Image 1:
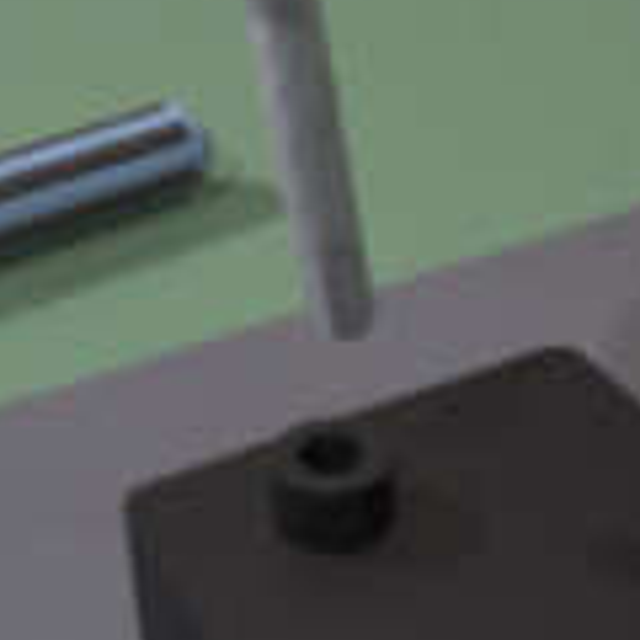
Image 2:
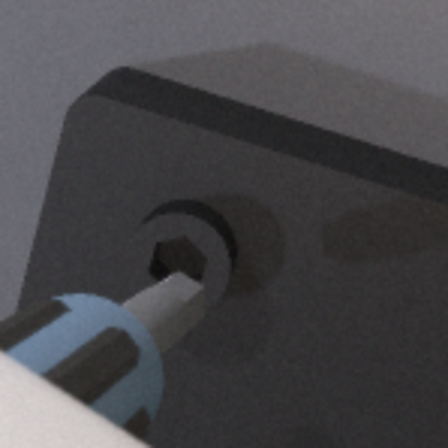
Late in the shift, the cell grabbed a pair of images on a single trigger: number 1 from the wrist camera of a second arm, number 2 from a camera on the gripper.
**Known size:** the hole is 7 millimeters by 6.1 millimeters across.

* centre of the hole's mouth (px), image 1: (330, 454)
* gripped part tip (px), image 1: (344, 326)
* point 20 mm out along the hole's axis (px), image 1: (321, 275)
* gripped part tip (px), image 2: (180, 300)
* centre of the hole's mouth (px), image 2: (177, 265)
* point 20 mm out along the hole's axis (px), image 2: (154, 309)
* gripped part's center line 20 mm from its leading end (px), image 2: (134, 335)
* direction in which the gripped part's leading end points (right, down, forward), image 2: [0.15, -0.27, 0.95]
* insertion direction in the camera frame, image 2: [0.05, -0.34, 0.94]
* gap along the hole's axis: 14 mm
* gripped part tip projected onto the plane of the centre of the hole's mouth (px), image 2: (195, 270)
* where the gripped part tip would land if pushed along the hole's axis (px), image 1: (349, 447)
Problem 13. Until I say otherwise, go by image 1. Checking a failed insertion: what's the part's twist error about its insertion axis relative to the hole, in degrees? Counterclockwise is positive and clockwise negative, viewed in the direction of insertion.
17°
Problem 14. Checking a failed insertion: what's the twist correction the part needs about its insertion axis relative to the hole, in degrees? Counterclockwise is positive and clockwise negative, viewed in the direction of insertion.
-17°
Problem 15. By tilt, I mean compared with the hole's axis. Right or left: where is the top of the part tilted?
left
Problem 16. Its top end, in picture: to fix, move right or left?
right
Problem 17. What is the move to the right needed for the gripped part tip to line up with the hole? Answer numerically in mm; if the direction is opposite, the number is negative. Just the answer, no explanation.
-2
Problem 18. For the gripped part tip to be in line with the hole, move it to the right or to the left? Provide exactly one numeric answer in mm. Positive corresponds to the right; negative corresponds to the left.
-2
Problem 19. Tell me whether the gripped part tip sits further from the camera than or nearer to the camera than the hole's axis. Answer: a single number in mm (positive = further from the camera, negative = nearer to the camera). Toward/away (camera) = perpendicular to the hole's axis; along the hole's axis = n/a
1
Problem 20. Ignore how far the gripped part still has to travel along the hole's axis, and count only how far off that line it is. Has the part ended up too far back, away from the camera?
Yes
